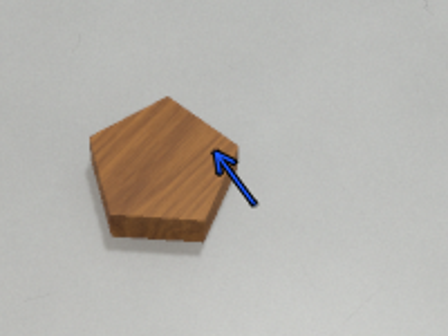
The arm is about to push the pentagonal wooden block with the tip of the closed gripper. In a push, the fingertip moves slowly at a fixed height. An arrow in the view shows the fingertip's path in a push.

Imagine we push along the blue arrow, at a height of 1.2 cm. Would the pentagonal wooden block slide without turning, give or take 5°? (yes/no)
no
